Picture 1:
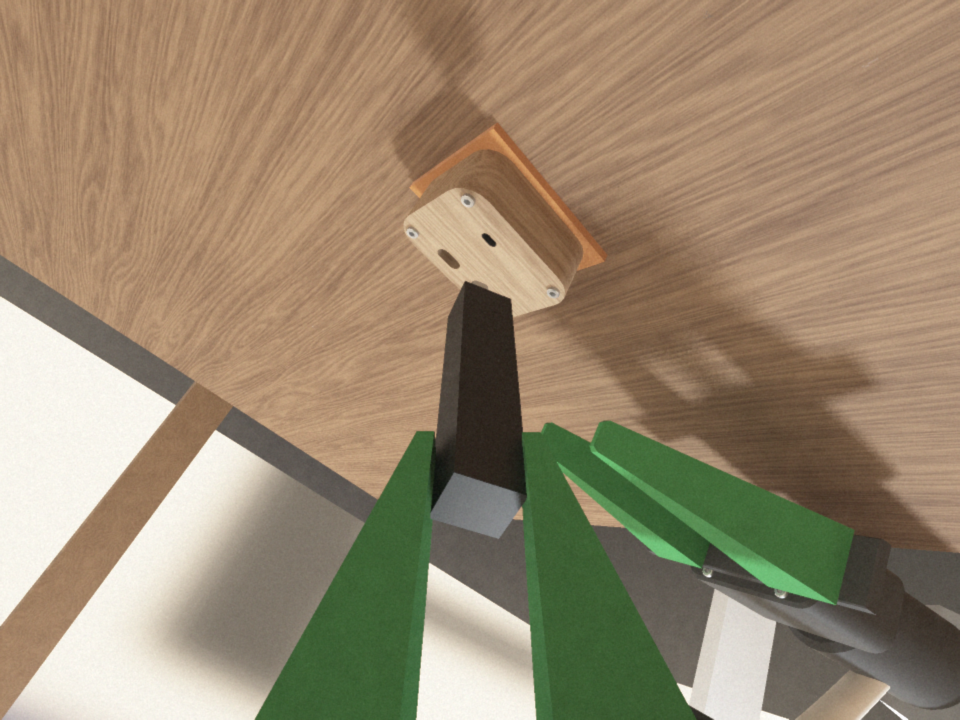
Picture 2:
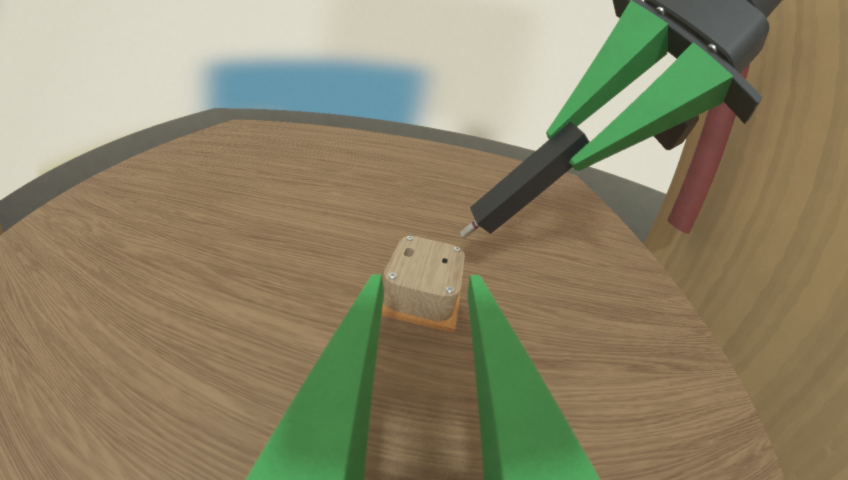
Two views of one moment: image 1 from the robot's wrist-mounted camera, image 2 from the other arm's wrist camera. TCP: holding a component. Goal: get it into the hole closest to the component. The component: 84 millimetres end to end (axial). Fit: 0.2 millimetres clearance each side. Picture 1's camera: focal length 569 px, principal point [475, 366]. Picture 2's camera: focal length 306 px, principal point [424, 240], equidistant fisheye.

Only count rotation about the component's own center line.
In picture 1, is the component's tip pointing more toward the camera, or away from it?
away
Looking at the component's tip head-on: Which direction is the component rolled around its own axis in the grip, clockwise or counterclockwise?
counterclockwise
